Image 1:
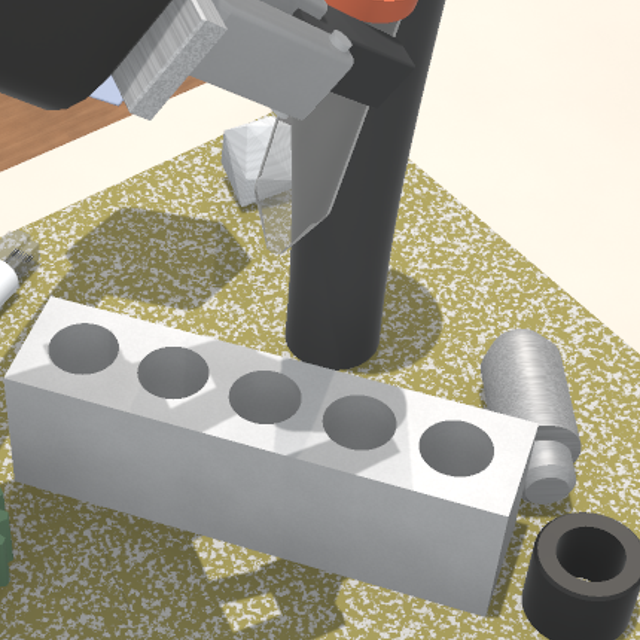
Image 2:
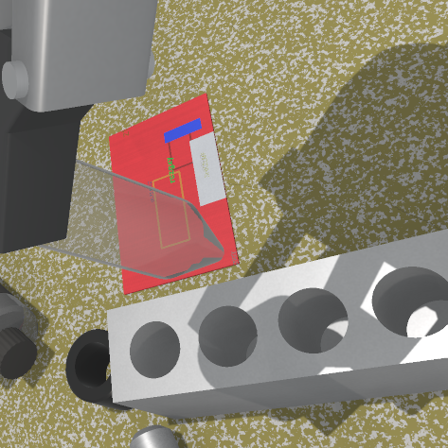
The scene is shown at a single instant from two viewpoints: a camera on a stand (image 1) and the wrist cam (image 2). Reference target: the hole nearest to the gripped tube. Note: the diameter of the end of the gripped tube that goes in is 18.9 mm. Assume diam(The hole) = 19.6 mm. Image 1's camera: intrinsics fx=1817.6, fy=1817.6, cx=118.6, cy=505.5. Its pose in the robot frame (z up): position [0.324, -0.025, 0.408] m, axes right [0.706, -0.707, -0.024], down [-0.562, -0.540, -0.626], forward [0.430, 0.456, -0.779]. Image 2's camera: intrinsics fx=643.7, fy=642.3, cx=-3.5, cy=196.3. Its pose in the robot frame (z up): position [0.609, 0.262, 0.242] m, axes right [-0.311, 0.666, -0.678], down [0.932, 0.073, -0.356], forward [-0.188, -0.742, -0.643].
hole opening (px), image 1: (265, 397)
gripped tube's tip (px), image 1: (275, 247)
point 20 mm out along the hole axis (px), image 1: (268, 345)
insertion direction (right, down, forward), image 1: [0.02, 0.63, 0.78]
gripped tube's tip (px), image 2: (215, 252)
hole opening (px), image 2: (311, 320)
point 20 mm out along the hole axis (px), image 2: (285, 303)
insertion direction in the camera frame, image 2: [0.68, 0.36, 0.64]
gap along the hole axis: 57.8 mm
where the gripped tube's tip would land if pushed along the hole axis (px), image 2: (304, 310)
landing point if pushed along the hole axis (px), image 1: (266, 406)

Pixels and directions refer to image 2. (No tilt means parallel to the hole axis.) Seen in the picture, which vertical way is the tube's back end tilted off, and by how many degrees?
Down, 3°

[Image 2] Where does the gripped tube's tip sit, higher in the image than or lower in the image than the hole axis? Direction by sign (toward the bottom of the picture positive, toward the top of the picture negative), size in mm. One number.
-3.2

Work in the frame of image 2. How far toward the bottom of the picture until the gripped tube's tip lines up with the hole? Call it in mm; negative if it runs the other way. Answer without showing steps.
3.2

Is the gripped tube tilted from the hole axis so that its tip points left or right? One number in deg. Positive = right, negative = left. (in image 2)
11

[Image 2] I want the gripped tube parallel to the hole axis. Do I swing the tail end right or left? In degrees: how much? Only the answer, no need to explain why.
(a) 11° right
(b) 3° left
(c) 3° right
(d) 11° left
a
